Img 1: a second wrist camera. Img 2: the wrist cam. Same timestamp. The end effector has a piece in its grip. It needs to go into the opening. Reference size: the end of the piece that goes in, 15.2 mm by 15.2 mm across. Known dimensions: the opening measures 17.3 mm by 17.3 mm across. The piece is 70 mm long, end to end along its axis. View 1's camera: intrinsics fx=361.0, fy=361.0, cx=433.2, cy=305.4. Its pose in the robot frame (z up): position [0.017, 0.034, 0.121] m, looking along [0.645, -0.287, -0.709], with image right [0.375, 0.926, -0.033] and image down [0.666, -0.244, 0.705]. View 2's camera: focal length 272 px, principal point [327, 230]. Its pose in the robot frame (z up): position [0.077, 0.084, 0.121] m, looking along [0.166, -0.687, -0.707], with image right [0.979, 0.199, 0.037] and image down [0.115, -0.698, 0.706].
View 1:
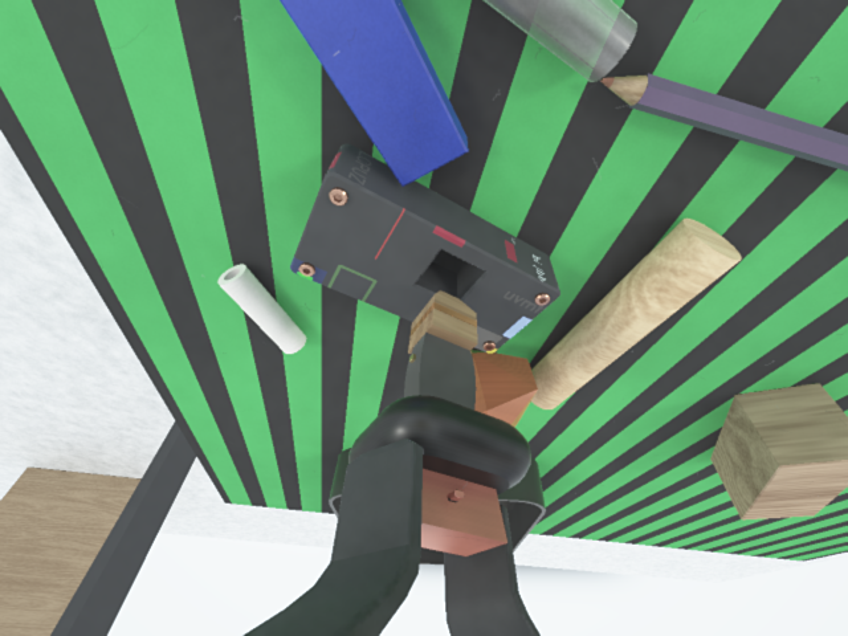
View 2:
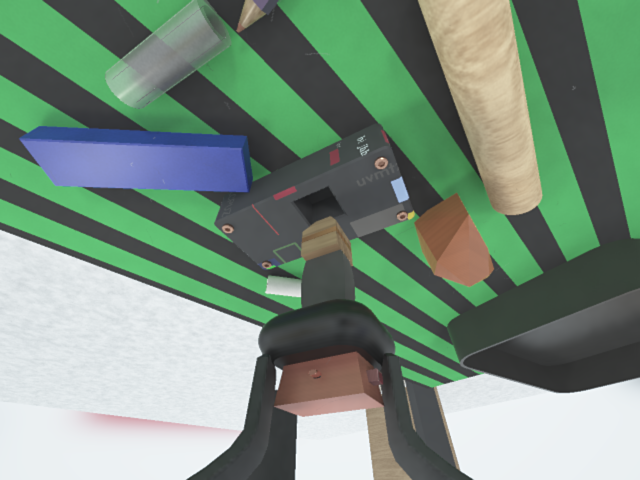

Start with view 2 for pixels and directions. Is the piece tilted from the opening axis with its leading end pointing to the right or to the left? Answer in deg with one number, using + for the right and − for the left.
1
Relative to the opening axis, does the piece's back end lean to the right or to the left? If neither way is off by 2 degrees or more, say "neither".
neither
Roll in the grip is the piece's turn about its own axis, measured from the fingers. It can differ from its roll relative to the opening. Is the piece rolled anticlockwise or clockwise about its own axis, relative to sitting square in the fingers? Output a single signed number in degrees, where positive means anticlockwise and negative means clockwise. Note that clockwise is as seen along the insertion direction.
27
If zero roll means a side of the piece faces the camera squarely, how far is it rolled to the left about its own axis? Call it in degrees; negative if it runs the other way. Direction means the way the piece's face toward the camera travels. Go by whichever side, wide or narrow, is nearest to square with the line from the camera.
26
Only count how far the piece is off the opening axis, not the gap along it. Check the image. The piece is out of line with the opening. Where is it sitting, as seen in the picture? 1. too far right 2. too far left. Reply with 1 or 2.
1
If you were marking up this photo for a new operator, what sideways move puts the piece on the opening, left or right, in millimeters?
Left, 3.0 mm
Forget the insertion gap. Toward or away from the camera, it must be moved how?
Toward the camera
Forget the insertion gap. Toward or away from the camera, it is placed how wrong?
Too far away from the camera
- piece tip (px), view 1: [444, 301]
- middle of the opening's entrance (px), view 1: [449, 279]
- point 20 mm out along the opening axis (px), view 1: [449, 322]
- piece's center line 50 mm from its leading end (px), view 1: [437, 443]
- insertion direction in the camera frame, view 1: [0.03, -0.70, 0.71]
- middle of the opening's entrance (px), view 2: [319, 208]
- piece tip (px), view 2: [326, 224]
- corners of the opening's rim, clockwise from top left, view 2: [293, 202], [328, 187], [344, 214], [311, 227]
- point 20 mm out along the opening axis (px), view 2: [320, 241]
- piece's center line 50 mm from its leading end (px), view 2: [328, 333]
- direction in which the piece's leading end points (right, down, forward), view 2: [-0.01, -0.71, 0.70]
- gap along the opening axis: 6.0 mm
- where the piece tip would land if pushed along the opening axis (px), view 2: [326, 215]
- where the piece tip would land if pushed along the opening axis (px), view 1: [444, 289]
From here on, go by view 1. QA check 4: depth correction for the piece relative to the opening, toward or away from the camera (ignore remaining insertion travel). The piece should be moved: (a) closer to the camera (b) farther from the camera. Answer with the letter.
a
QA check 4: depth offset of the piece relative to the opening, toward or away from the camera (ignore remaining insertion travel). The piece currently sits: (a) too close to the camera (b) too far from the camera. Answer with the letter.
b
